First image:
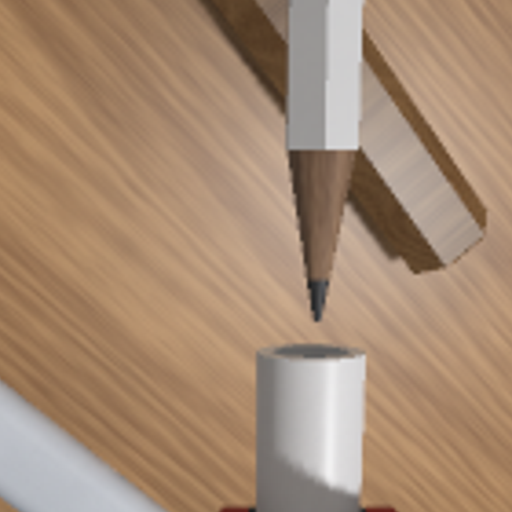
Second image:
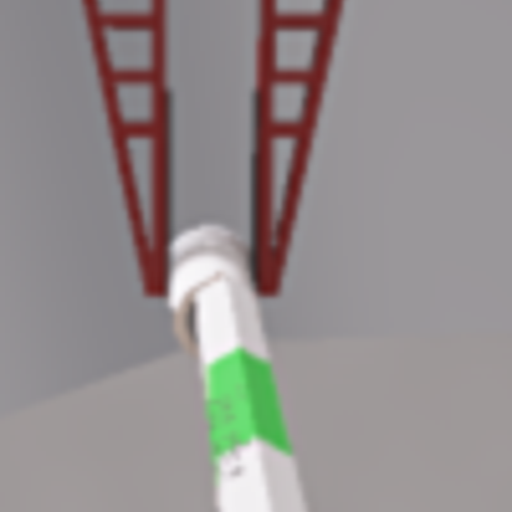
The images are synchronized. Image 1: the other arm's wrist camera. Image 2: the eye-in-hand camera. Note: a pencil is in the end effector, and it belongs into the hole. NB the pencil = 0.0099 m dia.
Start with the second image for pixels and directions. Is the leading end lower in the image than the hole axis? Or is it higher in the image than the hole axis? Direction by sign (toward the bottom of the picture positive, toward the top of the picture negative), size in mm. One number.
-9
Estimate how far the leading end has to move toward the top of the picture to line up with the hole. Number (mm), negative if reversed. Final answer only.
-9
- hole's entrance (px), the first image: (311, 351)
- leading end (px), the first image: (317, 320)
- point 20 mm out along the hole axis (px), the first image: (314, 200)
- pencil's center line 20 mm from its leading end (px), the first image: (321, 157)
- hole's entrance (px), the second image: (217, 321)
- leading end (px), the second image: (219, 274)
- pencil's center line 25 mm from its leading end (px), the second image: (226, 314)
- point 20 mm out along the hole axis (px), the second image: (222, 354)
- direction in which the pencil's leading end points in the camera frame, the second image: [-0.04, -0.39, 0.92]
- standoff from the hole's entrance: 5 mm
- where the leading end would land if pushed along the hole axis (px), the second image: (217, 267)
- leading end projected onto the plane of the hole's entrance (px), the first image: (316, 362)
